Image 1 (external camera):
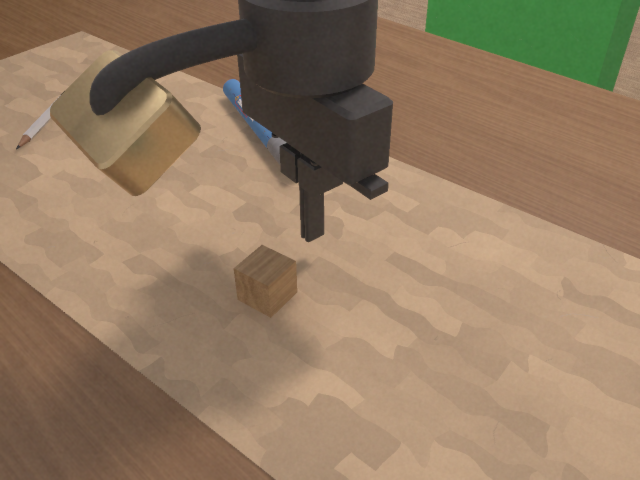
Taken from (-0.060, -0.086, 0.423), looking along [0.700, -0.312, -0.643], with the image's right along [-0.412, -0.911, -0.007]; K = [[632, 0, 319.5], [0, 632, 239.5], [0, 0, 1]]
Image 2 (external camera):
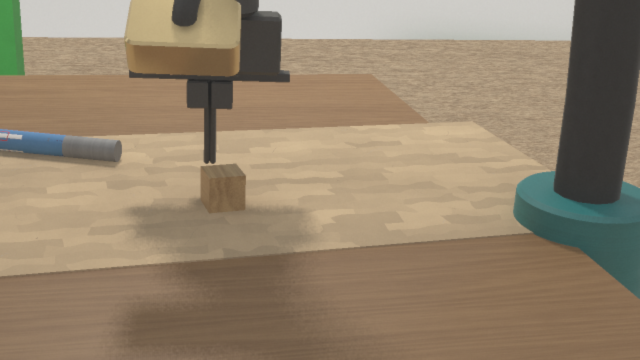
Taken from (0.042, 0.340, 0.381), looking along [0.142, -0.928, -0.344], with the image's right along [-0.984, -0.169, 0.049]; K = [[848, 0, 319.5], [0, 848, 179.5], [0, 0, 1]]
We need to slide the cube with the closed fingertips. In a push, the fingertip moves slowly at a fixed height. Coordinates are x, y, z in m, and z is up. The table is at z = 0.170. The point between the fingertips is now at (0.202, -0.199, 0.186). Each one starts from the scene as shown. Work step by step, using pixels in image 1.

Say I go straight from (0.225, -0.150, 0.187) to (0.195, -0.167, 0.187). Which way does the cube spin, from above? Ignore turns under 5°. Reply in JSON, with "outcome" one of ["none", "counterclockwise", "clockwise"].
Center of mass: (266, 280)
Path: (220, 234) to (265, 256)
Looking along the push, its line passes 0.011 m left of the center of mass.
Pushing on the left turns it clockwise.
Answer: {"outcome": "clockwise"}

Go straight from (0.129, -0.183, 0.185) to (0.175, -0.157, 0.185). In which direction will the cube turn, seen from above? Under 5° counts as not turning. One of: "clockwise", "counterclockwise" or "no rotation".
Center of mass: (266, 280)
Path: (343, 330) to (261, 287)
Looking along the push, its line passes 0.008 m left of the center of mass.
Pushing on the left turns it clockwise.
Answer: clockwise

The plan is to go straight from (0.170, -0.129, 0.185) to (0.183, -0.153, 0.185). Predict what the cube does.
Center of mass: (266, 280)
Path: (214, 309) to (249, 279)
Looking along the push, its line passes 0.006 m left of the center of mass.
Pushing on the left turns it clockwise.
Answer: It slides, and turns clockwise by about 20° (seen from above).
